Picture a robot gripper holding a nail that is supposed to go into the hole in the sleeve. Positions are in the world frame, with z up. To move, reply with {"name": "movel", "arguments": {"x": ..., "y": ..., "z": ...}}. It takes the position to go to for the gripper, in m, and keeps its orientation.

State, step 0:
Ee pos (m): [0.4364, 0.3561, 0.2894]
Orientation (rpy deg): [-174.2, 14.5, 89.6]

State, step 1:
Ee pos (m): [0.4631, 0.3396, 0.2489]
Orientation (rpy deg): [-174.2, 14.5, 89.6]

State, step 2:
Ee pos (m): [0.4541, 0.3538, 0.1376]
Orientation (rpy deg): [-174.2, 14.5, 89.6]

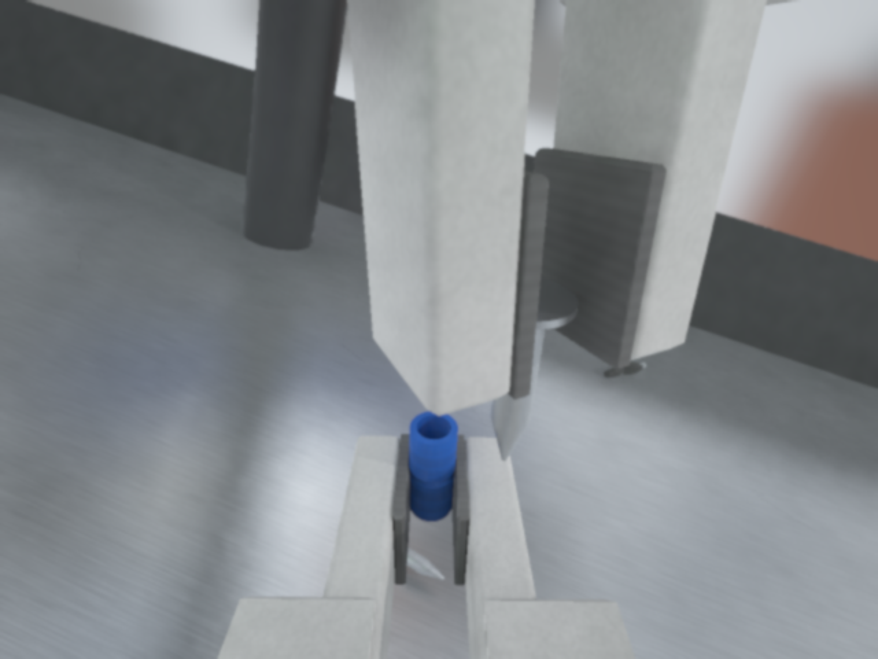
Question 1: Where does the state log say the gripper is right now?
[0.4541, 0.3538, 0.1376]
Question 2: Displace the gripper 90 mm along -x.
{"name": "movel", "arguments": {"x": 0.3641, "y": 0.3538, "z": 0.1376}}
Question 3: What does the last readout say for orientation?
[-174.2, 14.5, 89.6]
